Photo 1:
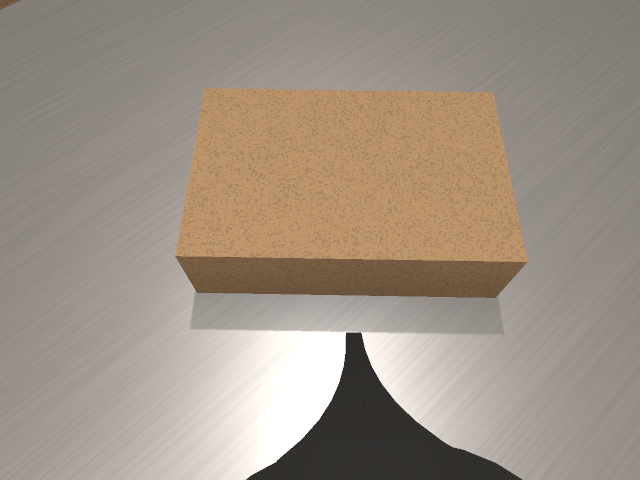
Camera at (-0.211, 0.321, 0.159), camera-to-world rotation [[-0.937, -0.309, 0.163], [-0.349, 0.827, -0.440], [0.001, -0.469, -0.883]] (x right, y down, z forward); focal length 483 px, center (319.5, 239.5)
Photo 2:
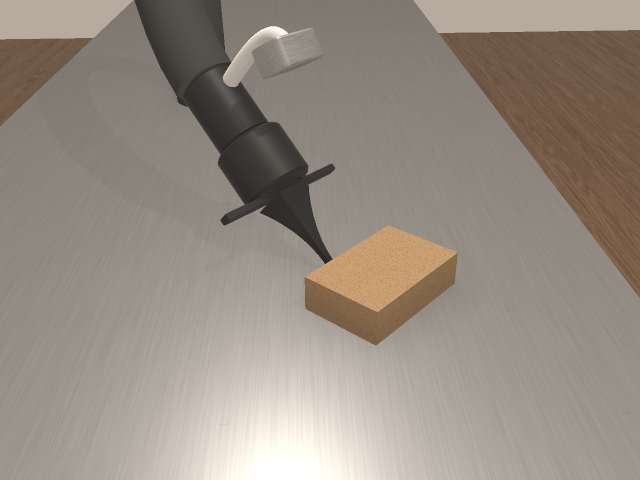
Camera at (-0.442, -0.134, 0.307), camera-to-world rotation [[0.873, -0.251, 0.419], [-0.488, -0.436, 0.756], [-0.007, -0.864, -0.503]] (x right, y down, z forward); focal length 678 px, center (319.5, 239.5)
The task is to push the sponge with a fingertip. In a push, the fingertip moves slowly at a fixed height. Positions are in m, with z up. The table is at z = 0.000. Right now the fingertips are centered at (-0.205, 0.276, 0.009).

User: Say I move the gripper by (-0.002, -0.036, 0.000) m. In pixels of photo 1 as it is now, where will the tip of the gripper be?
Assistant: (392, 245)

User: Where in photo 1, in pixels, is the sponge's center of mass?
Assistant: (347, 190)

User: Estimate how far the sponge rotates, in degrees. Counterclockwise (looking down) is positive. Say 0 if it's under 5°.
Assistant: 13

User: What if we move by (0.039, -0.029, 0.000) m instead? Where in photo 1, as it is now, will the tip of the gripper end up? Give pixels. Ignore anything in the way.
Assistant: (274, 226)

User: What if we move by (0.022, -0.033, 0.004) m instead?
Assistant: (324, 225)

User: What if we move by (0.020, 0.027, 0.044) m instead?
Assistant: (239, 363)
